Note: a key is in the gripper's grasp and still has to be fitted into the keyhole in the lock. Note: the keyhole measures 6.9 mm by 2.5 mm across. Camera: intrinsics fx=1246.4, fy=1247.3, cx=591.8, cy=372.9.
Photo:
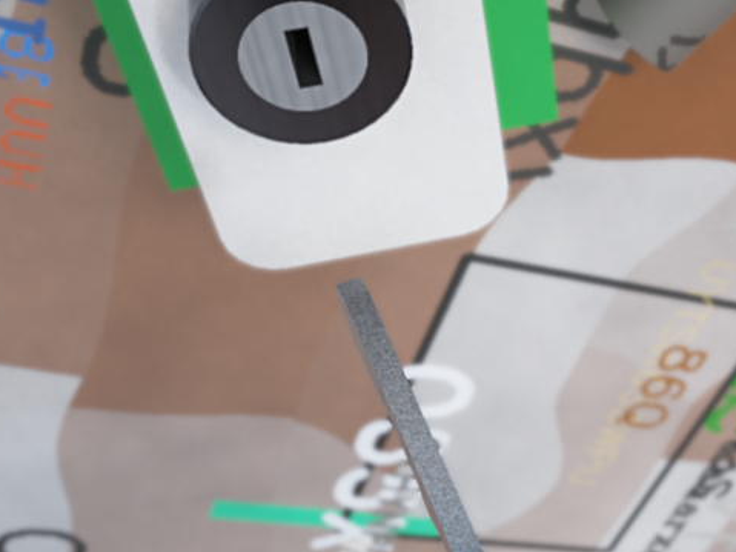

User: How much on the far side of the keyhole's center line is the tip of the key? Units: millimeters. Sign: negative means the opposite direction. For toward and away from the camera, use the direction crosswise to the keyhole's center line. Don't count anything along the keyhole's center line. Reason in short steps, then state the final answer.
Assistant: Tip at [348, 286], keyhole at [303, 58]
Gap along the axis ≈ 29.8 mm
Pushed straight in, it lands at [322, 87]
Its miss has a component of 31.2 px to the far side
Scale that way ≈ 8.49 px/mm
Offset = 31.2 / 8.49 = 3.7 mm
Answer: 3.7
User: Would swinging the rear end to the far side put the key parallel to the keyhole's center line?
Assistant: No
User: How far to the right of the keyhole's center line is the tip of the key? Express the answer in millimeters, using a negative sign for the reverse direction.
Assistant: 1.5
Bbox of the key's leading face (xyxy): [334, 276, 361, 296]
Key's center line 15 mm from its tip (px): [411, 431]
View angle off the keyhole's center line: 33 deg
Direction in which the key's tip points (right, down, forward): [-0.42, -0.82, 0.39]
